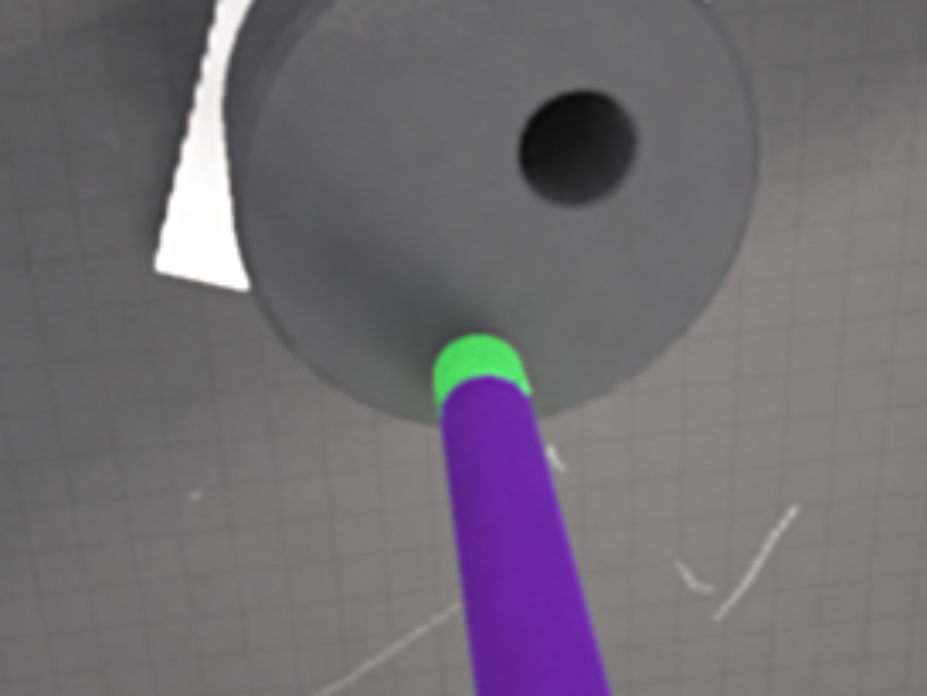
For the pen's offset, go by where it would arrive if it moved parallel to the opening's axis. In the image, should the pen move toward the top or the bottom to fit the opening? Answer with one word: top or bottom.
top

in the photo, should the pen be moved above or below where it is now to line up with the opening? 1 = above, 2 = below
1

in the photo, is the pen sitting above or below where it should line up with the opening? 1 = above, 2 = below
2

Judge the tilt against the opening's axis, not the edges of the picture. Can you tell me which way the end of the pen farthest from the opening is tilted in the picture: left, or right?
Left

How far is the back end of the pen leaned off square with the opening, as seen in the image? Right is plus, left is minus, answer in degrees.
-7°

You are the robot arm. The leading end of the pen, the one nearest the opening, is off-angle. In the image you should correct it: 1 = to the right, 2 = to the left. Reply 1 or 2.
2

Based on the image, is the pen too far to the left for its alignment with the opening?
Yes

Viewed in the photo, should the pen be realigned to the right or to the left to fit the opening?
Right

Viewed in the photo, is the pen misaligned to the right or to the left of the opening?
Left
